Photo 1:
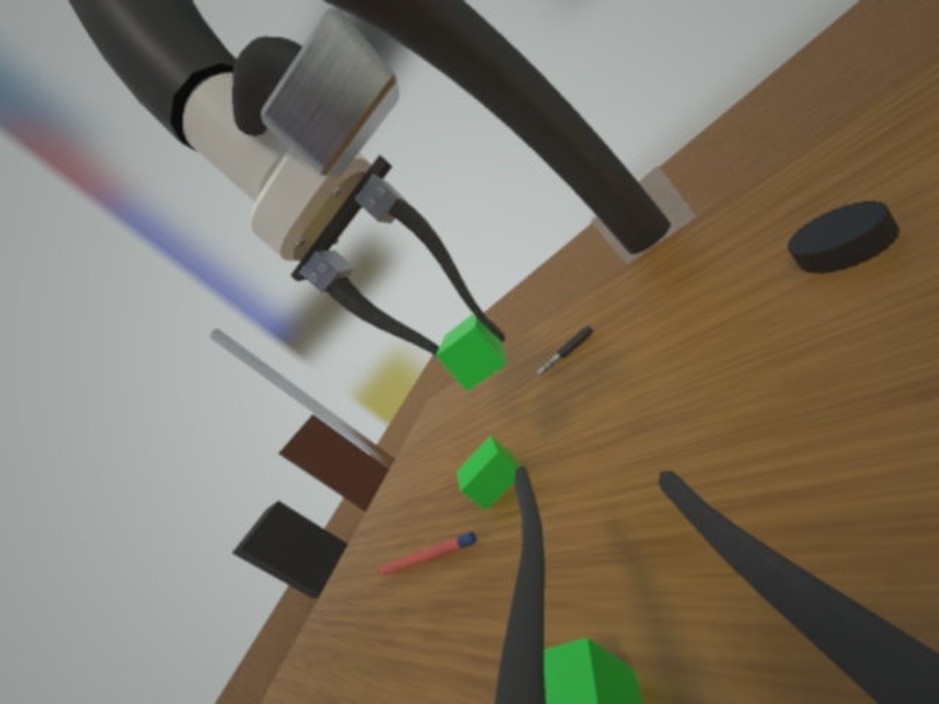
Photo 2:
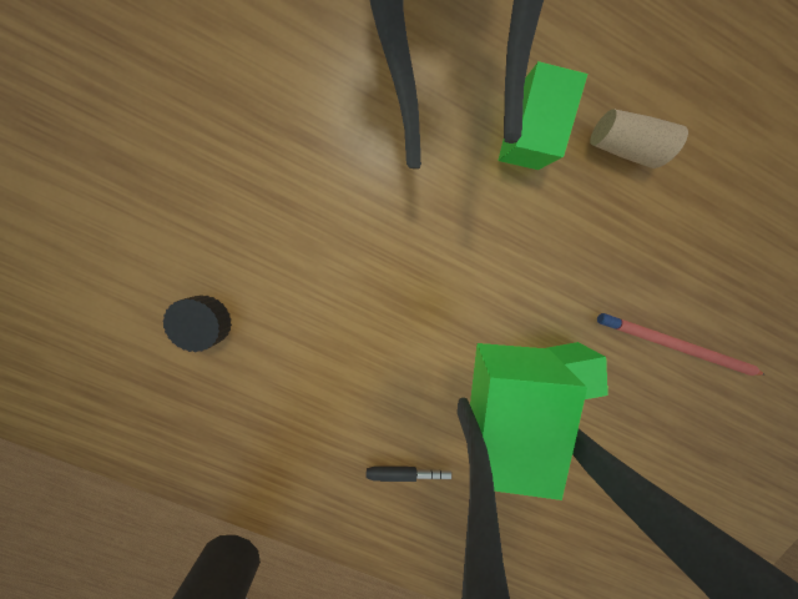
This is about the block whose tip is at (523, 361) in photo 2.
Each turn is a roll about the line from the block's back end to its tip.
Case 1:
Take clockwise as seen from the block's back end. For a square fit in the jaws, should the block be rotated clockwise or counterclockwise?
clockwise
